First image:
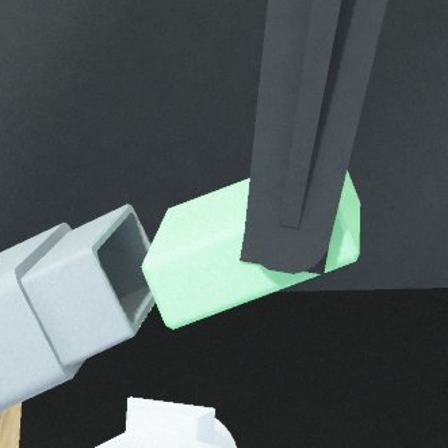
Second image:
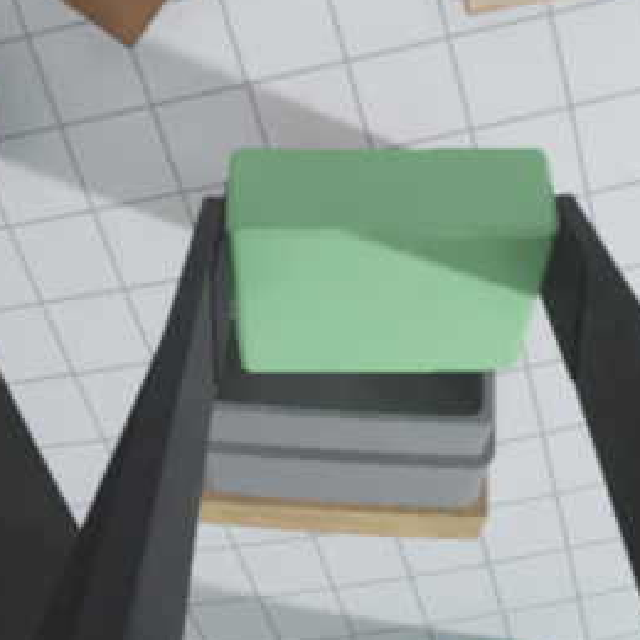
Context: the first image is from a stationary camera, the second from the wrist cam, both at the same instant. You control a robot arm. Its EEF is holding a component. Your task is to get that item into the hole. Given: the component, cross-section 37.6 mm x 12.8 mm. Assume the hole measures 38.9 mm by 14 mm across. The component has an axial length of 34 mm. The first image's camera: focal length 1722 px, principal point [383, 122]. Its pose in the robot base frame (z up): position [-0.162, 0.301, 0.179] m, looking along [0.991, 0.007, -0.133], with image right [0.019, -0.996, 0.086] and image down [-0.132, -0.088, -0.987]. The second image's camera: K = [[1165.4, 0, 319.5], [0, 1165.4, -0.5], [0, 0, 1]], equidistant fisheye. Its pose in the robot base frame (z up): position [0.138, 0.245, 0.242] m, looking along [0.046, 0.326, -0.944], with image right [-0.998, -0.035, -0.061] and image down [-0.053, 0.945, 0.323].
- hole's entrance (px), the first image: [132, 265]
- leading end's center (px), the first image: [166, 267]
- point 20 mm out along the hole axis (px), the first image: [232, 218]
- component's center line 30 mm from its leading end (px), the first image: [324, 208]
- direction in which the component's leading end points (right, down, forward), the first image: [-0.93, 0.35, 0.06]
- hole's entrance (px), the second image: [347, 364]
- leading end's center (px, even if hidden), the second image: [378, 333]
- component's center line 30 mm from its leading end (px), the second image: [390, 210]
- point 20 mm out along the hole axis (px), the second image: [350, 304]
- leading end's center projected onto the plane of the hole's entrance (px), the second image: [377, 351]
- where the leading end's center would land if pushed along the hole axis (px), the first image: [134, 282]

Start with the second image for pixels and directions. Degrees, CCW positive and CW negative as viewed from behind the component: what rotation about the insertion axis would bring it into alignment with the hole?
-4°

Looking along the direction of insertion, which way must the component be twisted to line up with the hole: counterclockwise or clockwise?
clockwise

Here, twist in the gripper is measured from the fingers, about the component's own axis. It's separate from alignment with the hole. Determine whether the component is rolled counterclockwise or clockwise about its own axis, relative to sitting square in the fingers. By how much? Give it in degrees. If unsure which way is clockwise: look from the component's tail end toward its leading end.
0 degrees

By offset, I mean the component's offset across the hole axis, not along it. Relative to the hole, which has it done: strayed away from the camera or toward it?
away

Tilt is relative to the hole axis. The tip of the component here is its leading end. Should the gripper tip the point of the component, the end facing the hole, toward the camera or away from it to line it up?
Away from it

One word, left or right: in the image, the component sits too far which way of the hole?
right

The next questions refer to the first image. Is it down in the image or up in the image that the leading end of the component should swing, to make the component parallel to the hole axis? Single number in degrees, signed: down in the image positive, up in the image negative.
5

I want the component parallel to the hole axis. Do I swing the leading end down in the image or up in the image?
down
